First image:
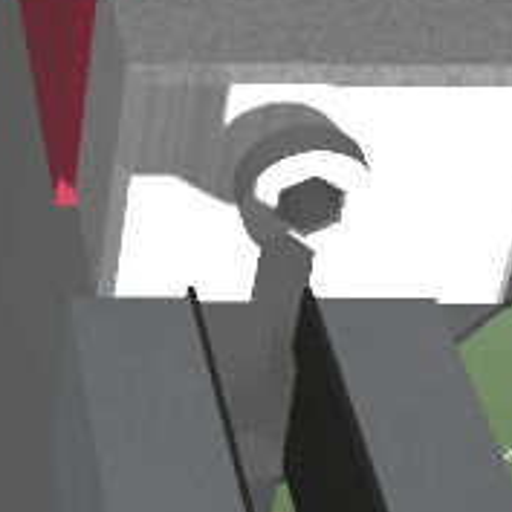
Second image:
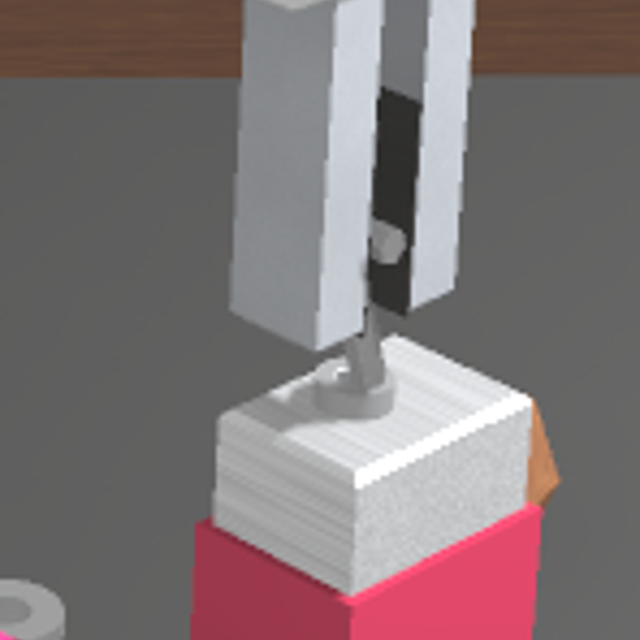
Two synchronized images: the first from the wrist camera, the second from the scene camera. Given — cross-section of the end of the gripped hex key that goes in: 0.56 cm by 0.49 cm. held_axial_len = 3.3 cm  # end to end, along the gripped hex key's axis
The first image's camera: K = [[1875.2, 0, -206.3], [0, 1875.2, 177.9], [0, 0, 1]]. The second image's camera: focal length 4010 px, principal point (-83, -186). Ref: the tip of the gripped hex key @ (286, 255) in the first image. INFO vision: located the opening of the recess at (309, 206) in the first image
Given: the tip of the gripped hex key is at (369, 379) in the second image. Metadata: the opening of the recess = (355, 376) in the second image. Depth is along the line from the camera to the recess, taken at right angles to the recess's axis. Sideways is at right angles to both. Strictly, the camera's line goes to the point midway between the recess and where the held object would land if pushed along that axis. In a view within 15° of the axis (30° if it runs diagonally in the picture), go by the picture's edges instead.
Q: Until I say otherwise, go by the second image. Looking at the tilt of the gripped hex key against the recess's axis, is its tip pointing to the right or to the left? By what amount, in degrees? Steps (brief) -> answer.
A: Tip at (369, 379)
10 mm back along its center line: (359, 329)
If it were straight, that would be at (373, 320)
The difference has a component of 13.1 px to the left
At about 6.7 px/mm, that's 13.1 / 6.7 = 2.0 mm
Its back end leans asin(2.0 / 10) = 12° that way, so its tip points to the right
Answer: 12 degrees right

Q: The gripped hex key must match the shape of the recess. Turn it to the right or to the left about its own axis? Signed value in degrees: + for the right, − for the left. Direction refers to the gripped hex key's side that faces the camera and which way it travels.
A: 0

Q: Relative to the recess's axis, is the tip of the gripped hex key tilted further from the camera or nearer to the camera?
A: Further

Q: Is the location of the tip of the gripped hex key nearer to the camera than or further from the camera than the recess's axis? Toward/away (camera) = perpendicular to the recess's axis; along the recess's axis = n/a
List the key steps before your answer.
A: The second image: tip at (369, 379), recess at (355, 376)
The first image: tip at (286, 255), recess at (309, 206)
Let g be the gap along the axis, d the offset away from the second image's camera, and s the offset to the right in the second image
s ≈ 2.2 mm
In the second image it looks -0.4 mm out along the axis: 0.89 g + 0.46 d = -0.4
In the first image it looks -3.5 mm across the axis (right is positive): 0.96 d + 0.27 s = -3.5
Solving: g = 1.8 mm, d = -4.3 mm
Answer: Nearer
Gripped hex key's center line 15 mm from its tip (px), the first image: (267, 358)
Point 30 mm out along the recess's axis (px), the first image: (391, 435)
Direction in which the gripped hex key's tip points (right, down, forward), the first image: [0.31, -0.56, 0.77]
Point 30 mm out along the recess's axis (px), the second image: (365, 198)
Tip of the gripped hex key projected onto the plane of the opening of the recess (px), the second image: (368, 390)
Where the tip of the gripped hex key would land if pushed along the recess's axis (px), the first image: (282, 243)
